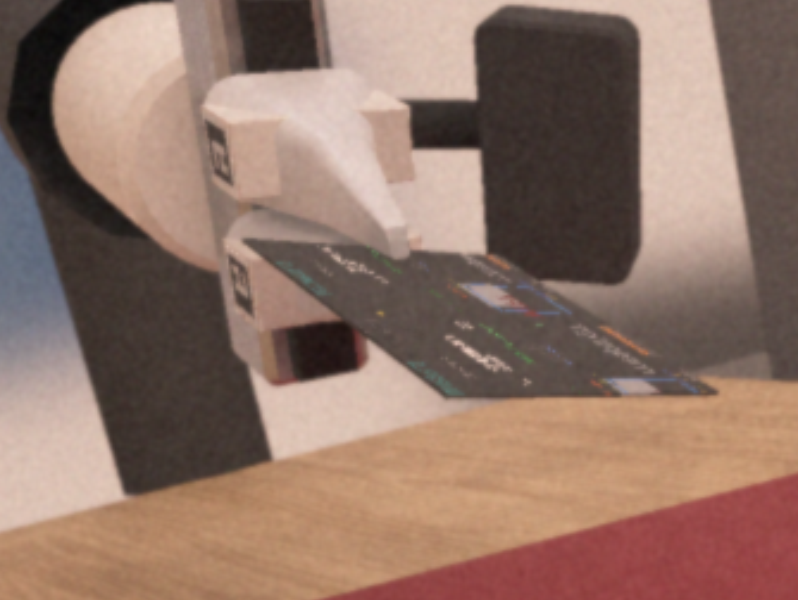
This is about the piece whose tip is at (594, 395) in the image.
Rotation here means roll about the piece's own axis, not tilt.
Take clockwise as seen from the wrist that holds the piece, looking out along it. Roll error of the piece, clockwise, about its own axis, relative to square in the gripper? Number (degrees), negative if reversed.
-14

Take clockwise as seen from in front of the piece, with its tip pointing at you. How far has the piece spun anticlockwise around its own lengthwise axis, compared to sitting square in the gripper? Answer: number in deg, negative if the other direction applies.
-14

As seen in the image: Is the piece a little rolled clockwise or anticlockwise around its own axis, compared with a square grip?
clockwise
